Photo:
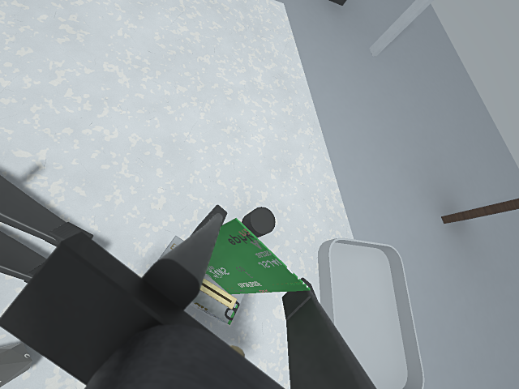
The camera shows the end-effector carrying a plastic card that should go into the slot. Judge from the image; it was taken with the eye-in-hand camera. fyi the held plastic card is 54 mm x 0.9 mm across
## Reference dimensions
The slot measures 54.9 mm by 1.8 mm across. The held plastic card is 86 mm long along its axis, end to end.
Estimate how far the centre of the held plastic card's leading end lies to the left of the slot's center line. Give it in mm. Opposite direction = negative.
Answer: -0.4
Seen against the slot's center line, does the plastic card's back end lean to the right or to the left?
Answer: Right
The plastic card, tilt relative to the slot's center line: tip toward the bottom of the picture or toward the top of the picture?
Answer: Down
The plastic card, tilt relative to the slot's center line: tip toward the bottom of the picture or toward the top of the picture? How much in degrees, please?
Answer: Down, 2.3 degrees
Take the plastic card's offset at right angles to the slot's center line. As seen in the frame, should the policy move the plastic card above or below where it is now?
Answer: Below
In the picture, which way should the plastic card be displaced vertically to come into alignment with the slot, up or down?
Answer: Down
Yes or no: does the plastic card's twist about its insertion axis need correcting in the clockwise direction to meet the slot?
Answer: No
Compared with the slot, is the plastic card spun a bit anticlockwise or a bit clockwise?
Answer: clockwise
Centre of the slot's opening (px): [201, 283]
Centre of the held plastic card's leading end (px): [204, 271]
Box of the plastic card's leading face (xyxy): [178, 249, 229, 293]
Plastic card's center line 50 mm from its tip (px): [237, 264]
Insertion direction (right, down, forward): [-0.41, 0.33, 0.85]
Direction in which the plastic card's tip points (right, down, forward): [-0.56, 0.34, 0.76]
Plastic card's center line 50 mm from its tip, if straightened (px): [224, 267]
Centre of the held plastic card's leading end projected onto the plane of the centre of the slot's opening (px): [203, 272]
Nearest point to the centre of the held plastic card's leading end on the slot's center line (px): [203, 283]
